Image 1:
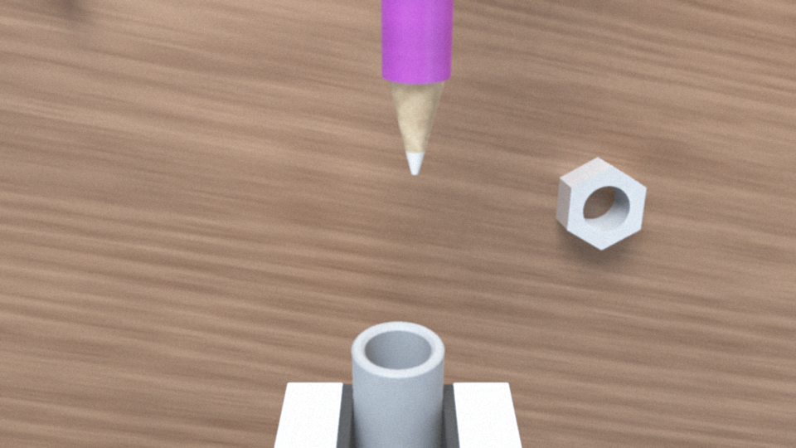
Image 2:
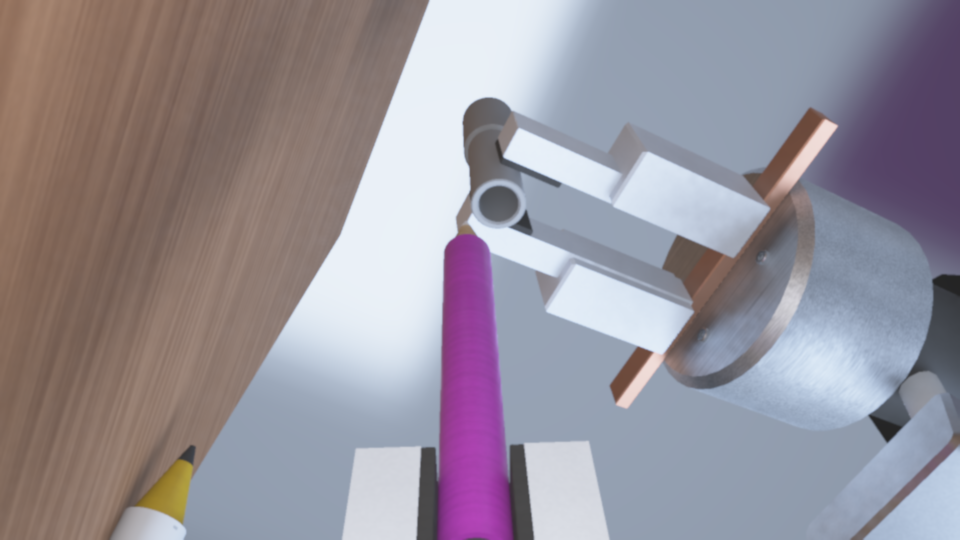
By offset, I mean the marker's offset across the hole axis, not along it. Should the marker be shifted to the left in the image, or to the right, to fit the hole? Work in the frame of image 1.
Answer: It should be shifted to the left.
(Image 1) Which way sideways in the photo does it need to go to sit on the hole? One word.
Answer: left
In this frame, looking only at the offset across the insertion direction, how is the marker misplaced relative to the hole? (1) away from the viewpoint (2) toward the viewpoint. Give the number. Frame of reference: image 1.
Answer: 1
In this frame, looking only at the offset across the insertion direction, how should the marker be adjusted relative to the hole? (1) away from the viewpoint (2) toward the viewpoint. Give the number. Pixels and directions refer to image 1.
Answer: 2
